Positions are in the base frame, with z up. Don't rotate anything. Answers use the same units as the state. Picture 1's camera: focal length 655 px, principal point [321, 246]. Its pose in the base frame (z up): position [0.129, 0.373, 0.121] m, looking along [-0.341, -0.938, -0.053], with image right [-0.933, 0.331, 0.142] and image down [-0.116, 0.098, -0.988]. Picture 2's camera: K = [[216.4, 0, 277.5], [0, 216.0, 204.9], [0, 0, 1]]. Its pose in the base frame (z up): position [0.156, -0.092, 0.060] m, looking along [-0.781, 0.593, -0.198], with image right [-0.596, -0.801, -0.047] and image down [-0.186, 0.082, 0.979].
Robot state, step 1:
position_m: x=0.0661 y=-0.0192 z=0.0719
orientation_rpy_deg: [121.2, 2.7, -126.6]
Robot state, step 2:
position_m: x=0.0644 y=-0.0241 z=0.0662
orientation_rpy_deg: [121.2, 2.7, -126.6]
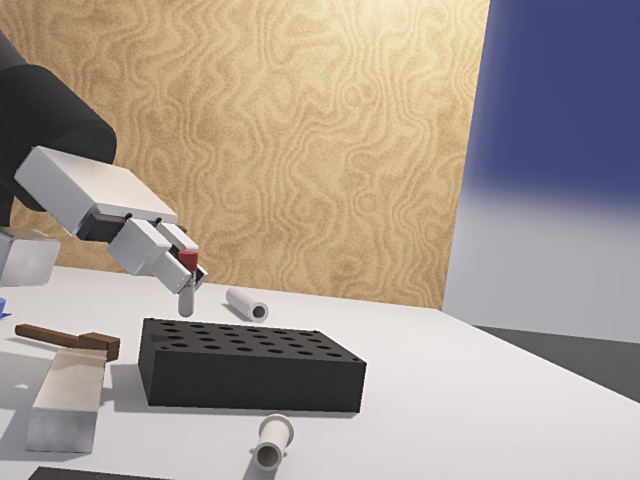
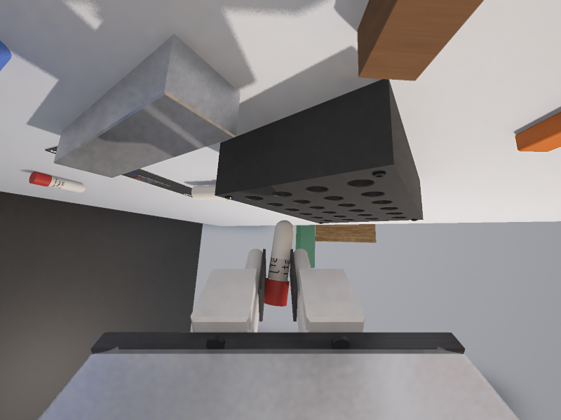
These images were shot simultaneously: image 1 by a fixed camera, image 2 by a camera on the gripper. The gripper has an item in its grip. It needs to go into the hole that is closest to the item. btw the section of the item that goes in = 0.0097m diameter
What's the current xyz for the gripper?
x=0.0644 y=-0.0241 z=0.0662

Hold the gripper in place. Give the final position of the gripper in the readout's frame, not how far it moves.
x=0.0644 y=-0.0241 z=0.0662
